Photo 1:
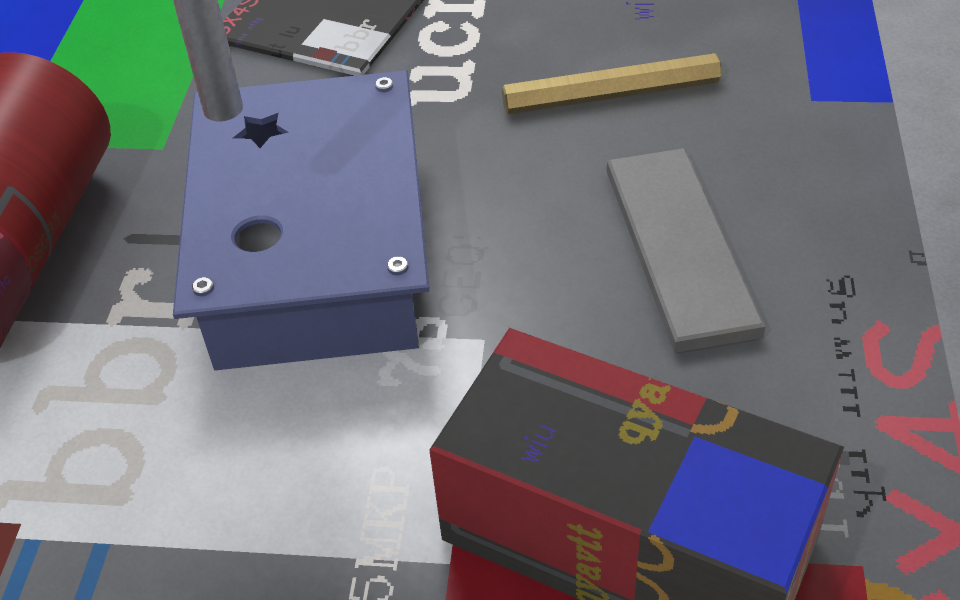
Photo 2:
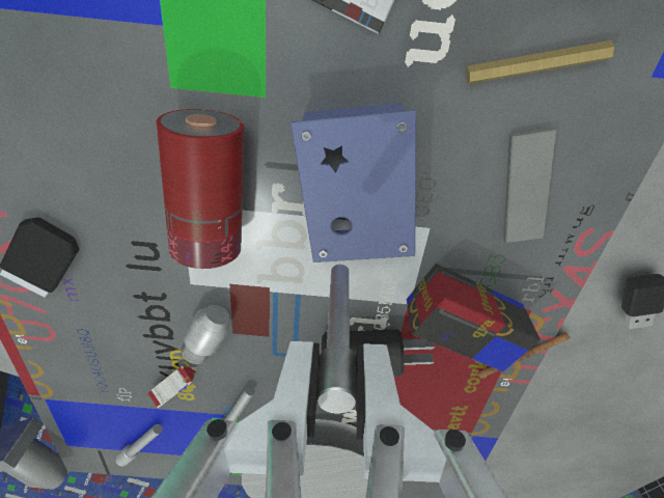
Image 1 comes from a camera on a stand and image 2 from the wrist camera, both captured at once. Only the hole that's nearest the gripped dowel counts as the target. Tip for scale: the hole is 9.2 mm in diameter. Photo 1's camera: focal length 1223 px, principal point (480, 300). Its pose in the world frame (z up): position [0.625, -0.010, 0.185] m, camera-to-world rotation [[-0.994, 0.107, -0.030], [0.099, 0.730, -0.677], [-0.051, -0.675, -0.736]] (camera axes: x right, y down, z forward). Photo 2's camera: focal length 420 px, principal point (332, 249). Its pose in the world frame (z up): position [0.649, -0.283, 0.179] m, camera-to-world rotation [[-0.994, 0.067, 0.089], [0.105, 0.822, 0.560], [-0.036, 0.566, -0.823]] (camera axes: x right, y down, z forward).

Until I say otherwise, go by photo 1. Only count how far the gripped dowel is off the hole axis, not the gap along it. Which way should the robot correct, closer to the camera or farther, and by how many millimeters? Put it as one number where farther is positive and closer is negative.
+0.8 mm

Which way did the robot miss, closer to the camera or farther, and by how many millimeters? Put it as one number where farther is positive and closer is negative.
-0.8 mm
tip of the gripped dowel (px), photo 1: (223, 108)
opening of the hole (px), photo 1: (257, 233)
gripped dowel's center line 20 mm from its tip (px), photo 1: (198, 12)
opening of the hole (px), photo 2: (341, 226)
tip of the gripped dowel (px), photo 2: (340, 271)
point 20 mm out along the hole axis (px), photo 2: (340, 252)
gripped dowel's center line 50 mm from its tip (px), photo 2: (337, 378)
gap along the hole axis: 31.6 mm
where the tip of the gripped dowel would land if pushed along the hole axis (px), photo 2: (341, 228)
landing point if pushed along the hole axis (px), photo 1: (256, 236)

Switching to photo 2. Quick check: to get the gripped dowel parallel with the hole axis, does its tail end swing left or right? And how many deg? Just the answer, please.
0 deg
